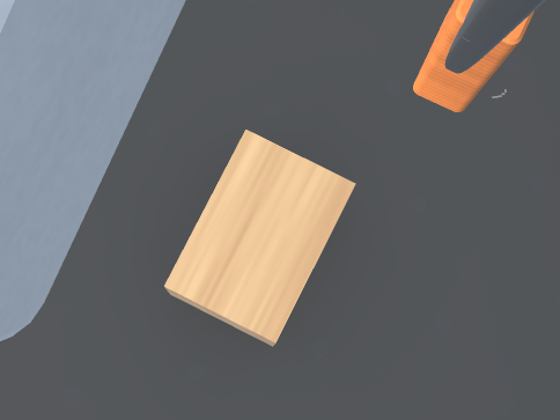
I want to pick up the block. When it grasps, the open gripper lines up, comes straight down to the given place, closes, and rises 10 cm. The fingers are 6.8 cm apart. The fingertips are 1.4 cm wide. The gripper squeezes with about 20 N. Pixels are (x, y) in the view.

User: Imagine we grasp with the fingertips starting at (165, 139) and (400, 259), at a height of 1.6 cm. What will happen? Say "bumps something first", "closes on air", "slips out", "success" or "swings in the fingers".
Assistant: success
